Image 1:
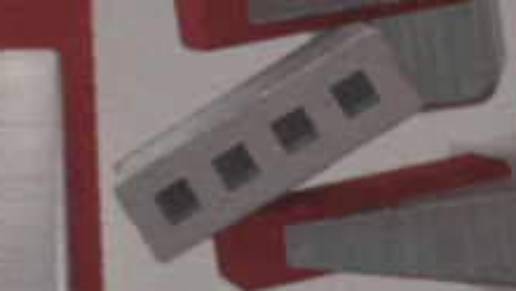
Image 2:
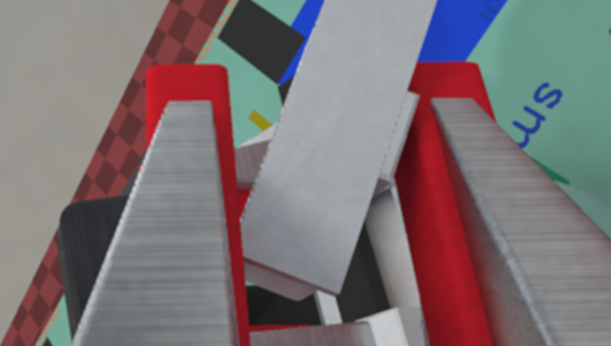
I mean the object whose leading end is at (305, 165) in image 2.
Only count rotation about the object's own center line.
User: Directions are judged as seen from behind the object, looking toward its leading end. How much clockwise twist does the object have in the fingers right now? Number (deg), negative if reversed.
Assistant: 23

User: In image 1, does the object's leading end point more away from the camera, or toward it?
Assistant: Toward

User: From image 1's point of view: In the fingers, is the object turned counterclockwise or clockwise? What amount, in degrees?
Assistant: Counterclockwise, 23°

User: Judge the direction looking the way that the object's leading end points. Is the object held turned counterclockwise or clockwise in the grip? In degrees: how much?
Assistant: Clockwise, 23°

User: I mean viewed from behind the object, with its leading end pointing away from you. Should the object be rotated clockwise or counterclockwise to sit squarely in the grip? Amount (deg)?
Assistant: Counterclockwise, 23°
